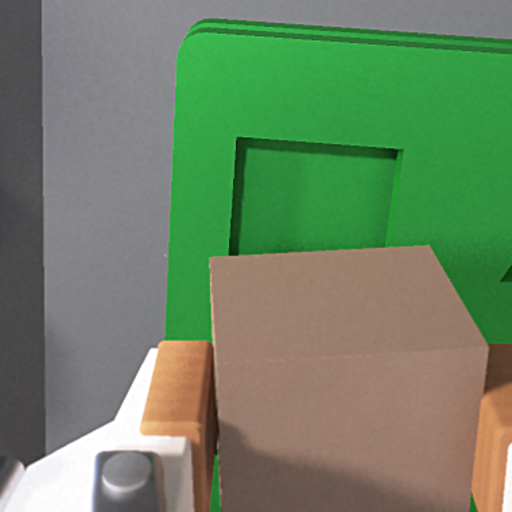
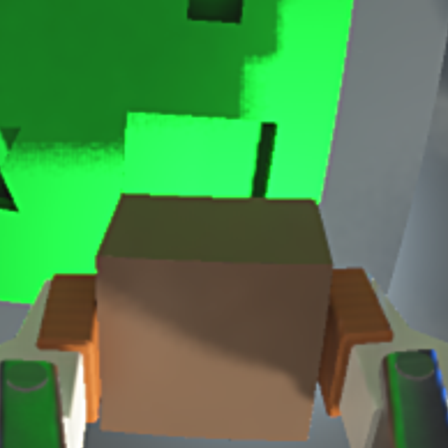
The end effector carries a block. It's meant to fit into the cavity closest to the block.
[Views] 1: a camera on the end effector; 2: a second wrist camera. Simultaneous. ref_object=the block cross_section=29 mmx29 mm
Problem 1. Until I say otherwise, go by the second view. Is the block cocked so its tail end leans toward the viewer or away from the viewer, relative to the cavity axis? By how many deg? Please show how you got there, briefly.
If it were straight, the block would be seen about 35° from end-on
It's seen about 30° from end-on
Its tail end leans 35 - 30 = 5° toward the viewer, so its leading end points away from the viewer
Answer: 5 degrees toward
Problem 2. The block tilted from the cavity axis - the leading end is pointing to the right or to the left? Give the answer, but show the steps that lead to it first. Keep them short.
Leading end at [215, 280]
20 mm back along its center line: [209, 355]
If it were straight, that would be at [225, 364]
The difference has a component of 15.2 px to the left
At about 7.69 px/mm, that's 15.2 / 7.69 = 2.0 mm
Its tail end leans asin(2.0 / 20) = 6° that way, so its leading end points to the right
Answer: right
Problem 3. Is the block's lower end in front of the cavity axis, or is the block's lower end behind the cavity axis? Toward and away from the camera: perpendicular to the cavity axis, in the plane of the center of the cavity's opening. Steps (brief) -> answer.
The second view: leading end at [215, 280], cavity at [195, 185]
The first view: leading end at [318, 342], cavity at [312, 219]
Let g be the gap along the axis, d the offset away from the second view's camera, and s the offset to the right in the second view
s ≈ 1.3 mm
In the second view it looks 15.3 mm out along the axis: 0.45 g + 0.89 d - 0.01 s = 15.3
In the first view it looks 16.7 mm out along the axis: 0.43 g - 0.9 d + 0.01 s = 16.7
Solving: g = 36.4 mm, d = -1.2 mm
Answer: in front
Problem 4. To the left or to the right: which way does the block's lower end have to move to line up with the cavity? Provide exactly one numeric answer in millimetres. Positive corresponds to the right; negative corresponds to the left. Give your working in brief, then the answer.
Leading end at [215, 280], cavity at [195, 185]
Gap along the axis ≈ 36.5 mm
Pushed straight in, it lands at [201, 179]
Its miss has a component of 6.3 px to the right
Scale that way ≈ 4.96 px/mm
Offset = 6.3 / 4.96 = 1.3 mm
Answer: -1.3
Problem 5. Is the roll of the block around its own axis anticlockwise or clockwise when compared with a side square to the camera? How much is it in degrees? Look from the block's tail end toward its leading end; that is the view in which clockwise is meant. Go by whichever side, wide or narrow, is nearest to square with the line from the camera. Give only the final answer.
1 degree anticlockwise
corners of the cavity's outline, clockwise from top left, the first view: [236, 136], [403, 149], [383, 297], [226, 284]
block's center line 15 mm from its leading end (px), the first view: [339, 423]
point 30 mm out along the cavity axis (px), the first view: [322, 307]
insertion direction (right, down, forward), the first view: [0.05, -0.29, 0.96]
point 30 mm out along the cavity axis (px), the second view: [205, 266]
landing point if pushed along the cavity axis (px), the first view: [306, 226]
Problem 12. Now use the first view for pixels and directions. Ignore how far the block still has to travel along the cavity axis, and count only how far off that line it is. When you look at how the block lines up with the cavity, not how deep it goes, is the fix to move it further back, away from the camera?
No
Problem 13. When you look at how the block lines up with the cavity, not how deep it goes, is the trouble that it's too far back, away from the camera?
Yes
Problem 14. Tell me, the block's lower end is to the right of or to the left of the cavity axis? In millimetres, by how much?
1.2 mm left
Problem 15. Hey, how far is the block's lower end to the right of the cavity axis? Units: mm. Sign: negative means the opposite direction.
-1.2
